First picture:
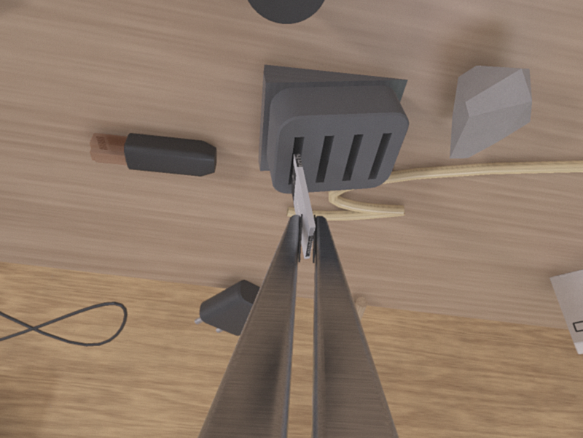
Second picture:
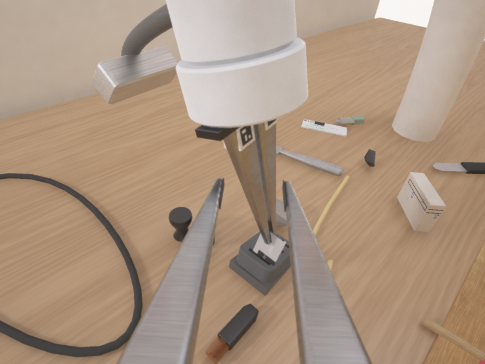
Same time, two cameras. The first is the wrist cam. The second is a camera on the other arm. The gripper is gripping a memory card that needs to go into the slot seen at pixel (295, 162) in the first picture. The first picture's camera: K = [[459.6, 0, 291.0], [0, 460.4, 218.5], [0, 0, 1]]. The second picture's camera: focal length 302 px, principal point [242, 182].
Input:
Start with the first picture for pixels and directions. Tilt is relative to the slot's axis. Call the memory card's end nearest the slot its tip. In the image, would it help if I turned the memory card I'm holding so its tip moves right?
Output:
No
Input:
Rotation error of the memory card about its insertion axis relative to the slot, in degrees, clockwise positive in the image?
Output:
-4
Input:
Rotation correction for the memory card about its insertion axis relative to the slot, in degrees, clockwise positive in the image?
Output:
+4
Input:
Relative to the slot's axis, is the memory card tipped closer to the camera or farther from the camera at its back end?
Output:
Farther
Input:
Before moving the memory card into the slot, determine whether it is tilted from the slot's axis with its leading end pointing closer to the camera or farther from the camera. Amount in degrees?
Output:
7° closer
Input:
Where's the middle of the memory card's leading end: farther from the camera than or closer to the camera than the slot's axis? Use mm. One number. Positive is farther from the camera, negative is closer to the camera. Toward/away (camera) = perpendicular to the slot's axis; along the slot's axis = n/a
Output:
4.1
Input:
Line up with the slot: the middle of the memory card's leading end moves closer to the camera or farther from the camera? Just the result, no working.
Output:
Closer
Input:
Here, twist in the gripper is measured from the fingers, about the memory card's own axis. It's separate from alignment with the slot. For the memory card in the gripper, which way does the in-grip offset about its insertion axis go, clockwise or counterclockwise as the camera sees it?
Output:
clockwise
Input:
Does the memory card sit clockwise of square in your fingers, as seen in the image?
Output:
Yes
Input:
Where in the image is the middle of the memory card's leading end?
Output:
[295, 172]
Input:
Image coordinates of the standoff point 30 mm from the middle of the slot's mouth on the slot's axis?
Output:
[311, 222]
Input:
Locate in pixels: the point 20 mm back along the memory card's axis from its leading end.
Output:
[303, 215]
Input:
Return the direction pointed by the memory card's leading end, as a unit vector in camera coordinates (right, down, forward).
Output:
[-0.16, -0.85, 0.50]
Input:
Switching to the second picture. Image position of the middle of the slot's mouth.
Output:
[259, 256]
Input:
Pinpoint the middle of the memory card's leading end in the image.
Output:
[263, 257]
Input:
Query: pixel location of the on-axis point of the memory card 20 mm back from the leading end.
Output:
[270, 243]
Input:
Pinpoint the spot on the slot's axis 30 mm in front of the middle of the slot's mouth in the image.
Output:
[266, 232]
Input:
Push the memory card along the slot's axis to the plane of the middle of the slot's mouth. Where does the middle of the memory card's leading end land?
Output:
[263, 259]
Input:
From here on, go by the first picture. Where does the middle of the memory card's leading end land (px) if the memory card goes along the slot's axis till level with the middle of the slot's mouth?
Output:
[294, 169]
